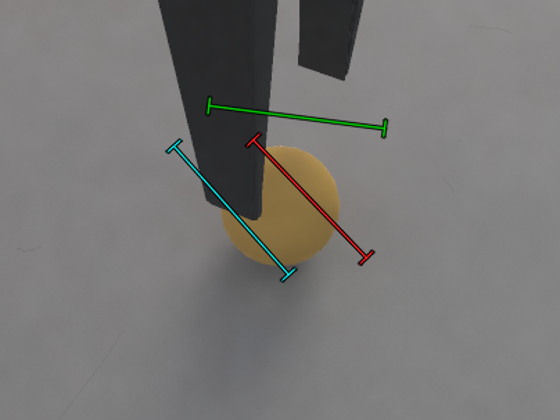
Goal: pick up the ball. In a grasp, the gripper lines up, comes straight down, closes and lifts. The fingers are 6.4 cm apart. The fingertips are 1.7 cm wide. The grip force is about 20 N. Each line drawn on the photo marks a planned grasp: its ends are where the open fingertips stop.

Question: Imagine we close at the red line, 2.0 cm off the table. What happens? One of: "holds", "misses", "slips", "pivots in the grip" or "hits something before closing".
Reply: holds
